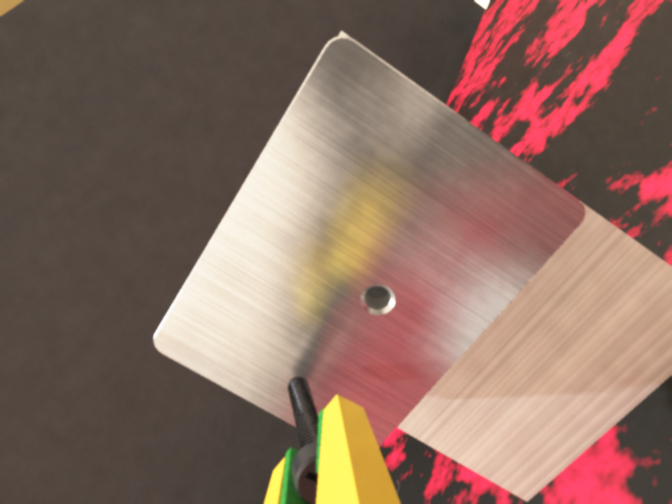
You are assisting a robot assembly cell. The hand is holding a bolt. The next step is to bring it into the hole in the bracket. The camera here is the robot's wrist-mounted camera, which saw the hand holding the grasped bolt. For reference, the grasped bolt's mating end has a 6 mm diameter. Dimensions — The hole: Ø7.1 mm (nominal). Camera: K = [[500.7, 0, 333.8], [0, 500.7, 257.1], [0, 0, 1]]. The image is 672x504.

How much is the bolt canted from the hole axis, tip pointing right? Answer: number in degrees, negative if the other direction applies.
-13
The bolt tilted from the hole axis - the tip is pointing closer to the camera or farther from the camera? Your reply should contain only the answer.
Farther
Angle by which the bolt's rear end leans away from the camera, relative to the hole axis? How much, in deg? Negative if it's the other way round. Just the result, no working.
-13
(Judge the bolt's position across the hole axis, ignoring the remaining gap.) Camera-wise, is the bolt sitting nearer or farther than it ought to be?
farther
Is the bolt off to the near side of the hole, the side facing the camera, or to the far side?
far
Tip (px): (297,385)
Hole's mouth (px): (377,299)
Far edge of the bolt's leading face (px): (297,395)
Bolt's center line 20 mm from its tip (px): (307,421)
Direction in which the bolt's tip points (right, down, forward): [-0.19, -0.19, 0.96]
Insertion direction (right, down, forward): [0.06, -0.38, 0.92]
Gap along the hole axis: 2.9 mm
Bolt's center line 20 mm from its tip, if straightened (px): (287,435)
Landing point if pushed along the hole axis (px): (298,379)
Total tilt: 18°
